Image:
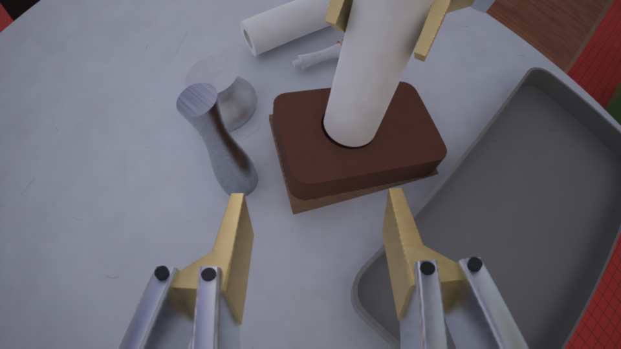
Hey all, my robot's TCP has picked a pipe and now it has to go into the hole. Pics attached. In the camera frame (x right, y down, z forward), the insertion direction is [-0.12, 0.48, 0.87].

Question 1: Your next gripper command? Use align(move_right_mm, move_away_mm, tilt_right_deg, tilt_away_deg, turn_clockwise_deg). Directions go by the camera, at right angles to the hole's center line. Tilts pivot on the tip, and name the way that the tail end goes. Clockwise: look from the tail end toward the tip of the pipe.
align(-0.7, 0.1, 0, 0, 0)
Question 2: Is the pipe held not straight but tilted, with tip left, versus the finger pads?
yes
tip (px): x=350, y=124
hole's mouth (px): x=348, y=126
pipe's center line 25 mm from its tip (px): x=359, y=97
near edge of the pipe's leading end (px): x=343, y=144
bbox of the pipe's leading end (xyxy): [323, 103, 376, 146]
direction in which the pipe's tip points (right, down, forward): [-0.12, 0.48, 0.87]
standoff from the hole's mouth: 2.3 mm
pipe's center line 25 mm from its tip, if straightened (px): x=359, y=97
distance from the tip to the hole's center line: 0.7 mm
